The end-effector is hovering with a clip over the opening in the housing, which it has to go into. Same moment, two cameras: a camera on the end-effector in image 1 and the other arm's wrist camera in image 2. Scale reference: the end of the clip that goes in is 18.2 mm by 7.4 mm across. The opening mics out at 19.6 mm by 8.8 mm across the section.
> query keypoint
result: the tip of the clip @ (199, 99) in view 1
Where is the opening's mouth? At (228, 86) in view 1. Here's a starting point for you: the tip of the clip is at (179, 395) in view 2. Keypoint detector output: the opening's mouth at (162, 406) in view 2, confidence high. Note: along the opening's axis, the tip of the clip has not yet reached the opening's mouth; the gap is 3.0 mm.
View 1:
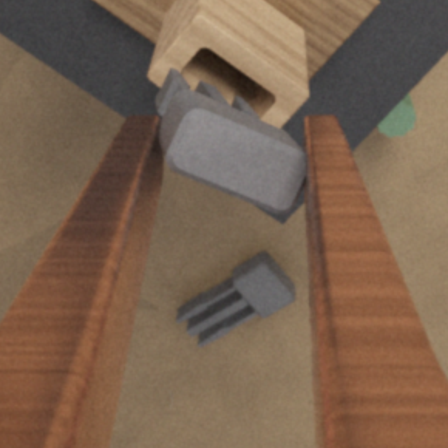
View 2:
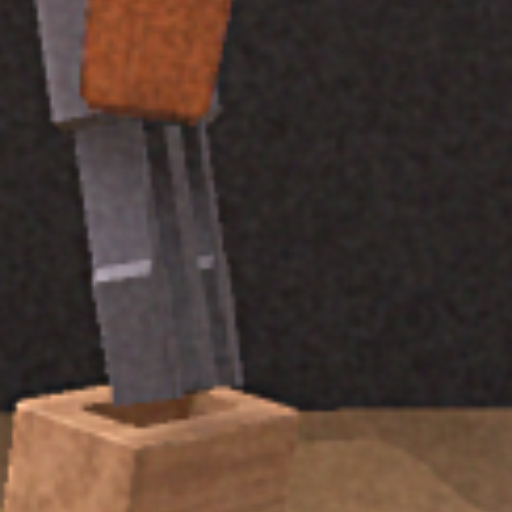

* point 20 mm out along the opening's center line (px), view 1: (223, 138)
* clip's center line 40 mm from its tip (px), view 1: (235, 155)
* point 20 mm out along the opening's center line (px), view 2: (187, 227)
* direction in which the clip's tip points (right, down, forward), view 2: [0.14, 0.99, 0.00]
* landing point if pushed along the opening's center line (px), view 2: (176, 422)
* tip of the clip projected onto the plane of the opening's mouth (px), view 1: (200, 92)

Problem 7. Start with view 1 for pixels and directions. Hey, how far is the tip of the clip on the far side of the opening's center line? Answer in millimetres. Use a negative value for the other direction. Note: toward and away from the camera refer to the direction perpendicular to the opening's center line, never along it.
+2.2

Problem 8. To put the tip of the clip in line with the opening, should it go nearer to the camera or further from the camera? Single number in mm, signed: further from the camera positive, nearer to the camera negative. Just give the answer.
-2.2

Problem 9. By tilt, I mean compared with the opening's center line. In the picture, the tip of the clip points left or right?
left

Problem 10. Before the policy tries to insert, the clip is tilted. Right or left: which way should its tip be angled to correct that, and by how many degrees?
Right, 10.7 degrees

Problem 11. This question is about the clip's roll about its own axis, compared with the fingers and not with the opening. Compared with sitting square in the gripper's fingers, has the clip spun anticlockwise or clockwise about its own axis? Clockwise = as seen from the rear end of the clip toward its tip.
clockwise

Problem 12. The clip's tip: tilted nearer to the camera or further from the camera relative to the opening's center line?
further

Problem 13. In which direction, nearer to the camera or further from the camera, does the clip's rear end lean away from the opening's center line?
nearer

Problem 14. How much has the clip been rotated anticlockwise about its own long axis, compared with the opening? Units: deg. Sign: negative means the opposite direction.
+10.9

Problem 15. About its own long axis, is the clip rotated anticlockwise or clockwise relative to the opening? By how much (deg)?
anticlockwise, 10.9 degrees

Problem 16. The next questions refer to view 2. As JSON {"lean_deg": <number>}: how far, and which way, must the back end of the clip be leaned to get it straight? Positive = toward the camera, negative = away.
{"lean_deg": 12.8}
